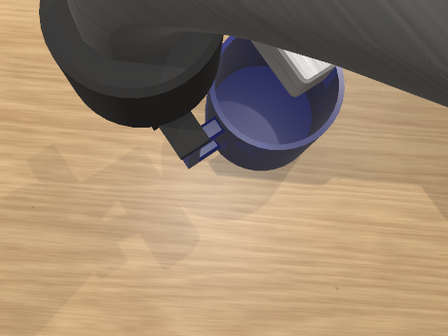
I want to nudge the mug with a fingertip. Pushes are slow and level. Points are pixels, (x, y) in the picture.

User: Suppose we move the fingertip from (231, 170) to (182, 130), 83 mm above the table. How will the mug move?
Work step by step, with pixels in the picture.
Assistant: In the picture, it goes mostly left.
The center of mass is at (259, 108). Projected to the push's height, it's at (265, 95).
The push's line passes below the center of mass.
Pushing left, below the center of mass, turns it clockwise.
Answer: It slides, and turns clockwise by about 20° (seen from above).
